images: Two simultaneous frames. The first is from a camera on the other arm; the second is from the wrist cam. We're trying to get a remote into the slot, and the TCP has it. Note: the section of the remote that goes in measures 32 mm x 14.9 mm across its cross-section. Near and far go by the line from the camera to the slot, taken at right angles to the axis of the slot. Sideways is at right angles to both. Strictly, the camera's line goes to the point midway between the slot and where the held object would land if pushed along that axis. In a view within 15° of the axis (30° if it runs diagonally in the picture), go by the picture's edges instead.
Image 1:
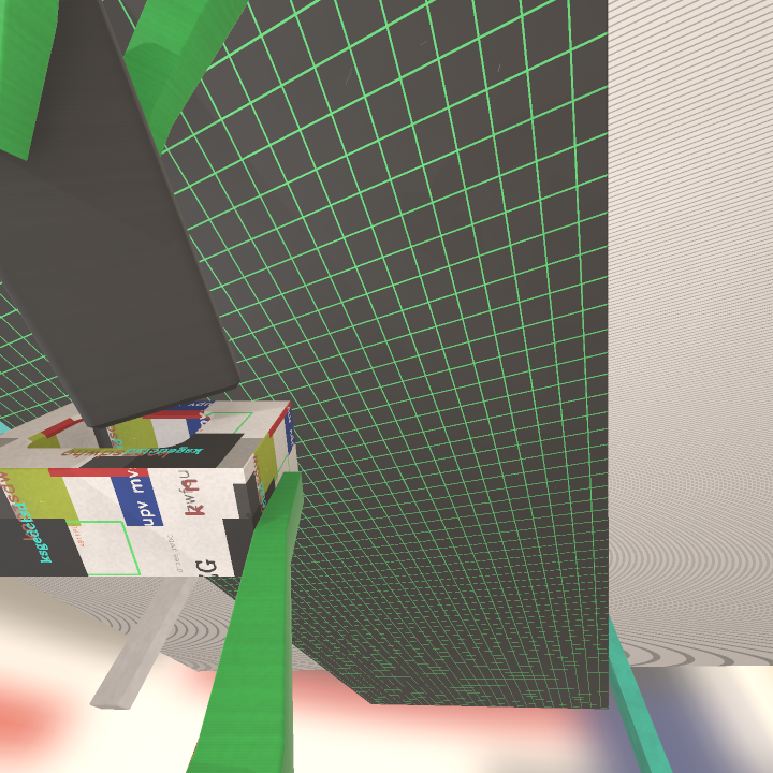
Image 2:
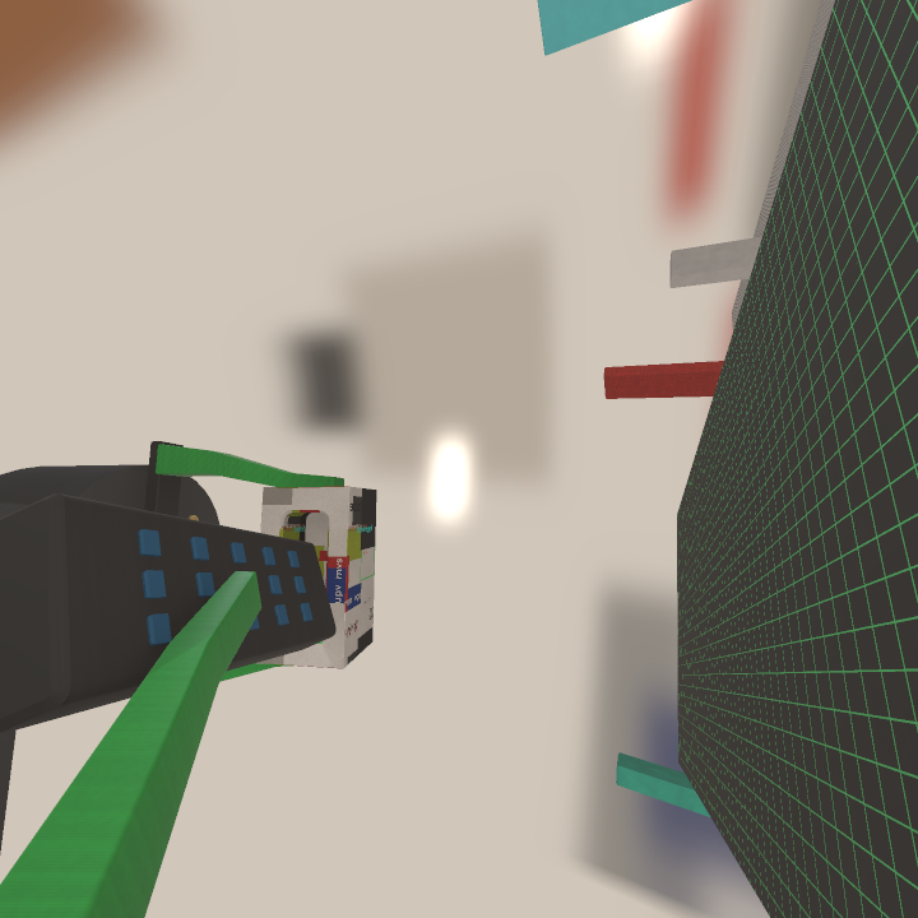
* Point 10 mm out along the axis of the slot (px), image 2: (286,565)

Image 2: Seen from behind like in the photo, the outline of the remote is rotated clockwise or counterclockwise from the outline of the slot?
counterclockwise

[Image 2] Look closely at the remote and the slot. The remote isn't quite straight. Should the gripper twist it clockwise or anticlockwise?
clockwise
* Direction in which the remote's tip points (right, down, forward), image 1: [0.18, 0.91, 0.37]
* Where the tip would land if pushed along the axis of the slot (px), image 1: (179,418)
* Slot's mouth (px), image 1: (125,427)

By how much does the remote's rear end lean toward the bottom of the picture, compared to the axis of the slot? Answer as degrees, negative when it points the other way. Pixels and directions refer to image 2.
-11

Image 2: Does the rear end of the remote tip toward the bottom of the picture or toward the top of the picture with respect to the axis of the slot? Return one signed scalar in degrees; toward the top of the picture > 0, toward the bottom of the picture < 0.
+11
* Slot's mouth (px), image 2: (302,561)

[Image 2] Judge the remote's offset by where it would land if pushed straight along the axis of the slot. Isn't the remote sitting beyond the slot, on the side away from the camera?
No

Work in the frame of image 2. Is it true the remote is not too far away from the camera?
Yes
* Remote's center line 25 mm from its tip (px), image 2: (258,596)
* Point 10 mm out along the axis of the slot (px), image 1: (113,388)
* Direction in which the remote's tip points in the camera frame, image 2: [0.17, 0.30, 0.94]
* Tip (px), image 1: (175,400)

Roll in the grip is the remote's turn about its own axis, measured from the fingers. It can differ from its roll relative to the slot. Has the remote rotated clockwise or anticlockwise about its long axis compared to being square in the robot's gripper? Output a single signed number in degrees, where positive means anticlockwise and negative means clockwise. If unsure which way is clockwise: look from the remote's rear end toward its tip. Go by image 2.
+23
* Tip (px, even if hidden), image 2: (307,594)
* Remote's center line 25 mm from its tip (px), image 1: (127,297)
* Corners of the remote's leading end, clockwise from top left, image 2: (281,560), (312,546), (334,631), (301,646)
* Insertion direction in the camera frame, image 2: [0.15, 0.12, 0.98]
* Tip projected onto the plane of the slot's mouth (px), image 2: (314,591)
